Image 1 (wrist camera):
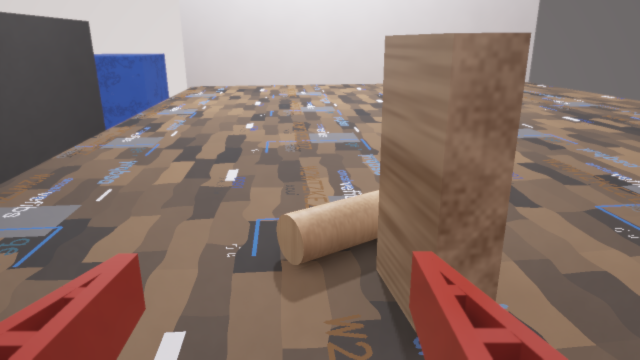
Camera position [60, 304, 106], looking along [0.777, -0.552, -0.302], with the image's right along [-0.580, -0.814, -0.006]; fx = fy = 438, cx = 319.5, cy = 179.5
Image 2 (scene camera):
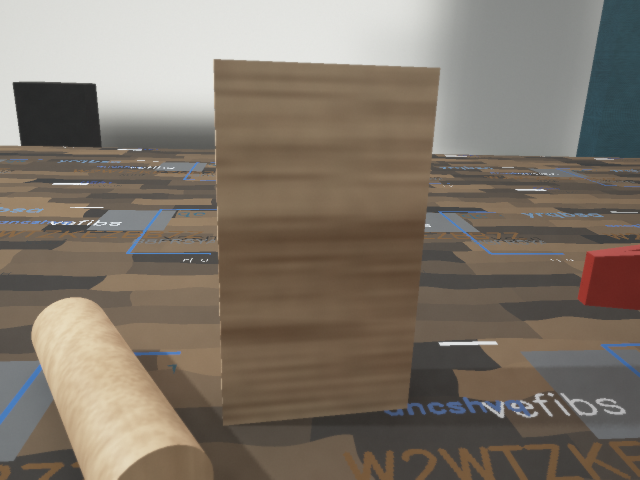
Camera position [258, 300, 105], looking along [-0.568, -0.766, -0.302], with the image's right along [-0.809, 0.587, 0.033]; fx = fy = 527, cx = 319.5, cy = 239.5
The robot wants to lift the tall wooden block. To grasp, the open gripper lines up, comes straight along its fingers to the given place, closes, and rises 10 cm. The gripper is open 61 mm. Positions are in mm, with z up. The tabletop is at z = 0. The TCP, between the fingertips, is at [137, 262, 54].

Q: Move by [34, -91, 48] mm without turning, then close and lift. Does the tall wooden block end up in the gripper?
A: Yes.

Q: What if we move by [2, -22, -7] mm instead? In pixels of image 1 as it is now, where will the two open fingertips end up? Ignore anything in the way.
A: [231, 276] and [462, 275]

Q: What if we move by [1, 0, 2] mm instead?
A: [139, 272] and [408, 270]

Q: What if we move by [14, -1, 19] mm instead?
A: [122, 186] and [377, 184]

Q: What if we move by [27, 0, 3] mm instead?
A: [114, 228] and [338, 227]

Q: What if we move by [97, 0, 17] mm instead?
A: [70, 137] and [227, 136]
